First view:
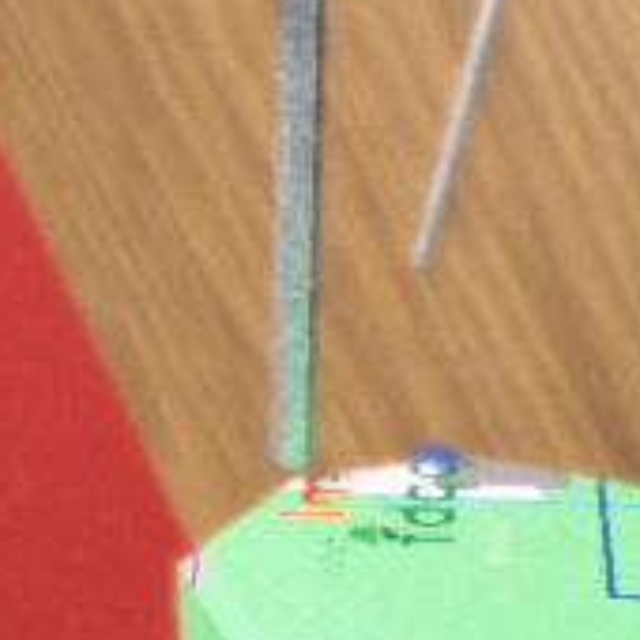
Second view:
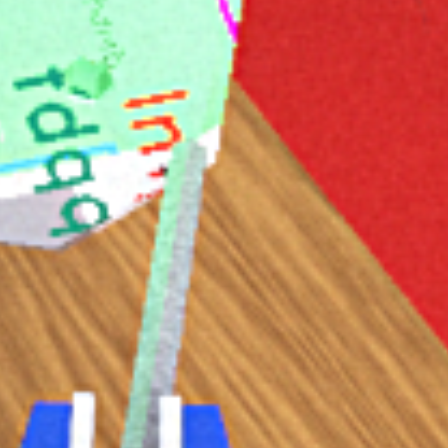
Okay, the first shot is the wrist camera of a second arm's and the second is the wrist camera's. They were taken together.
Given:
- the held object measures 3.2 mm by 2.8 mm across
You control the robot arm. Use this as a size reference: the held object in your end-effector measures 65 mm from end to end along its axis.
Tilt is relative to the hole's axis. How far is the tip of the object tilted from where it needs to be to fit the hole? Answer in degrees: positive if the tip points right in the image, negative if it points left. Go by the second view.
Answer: +3°
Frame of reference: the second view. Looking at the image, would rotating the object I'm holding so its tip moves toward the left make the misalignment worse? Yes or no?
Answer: No
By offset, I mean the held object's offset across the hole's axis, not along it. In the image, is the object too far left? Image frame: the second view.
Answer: No
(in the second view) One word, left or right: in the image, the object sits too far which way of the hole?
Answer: right
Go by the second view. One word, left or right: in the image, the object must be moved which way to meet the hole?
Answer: left
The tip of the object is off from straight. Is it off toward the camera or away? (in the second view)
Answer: away
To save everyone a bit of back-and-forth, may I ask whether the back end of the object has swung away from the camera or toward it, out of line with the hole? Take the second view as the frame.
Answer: Toward
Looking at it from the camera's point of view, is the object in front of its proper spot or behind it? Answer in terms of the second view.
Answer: behind
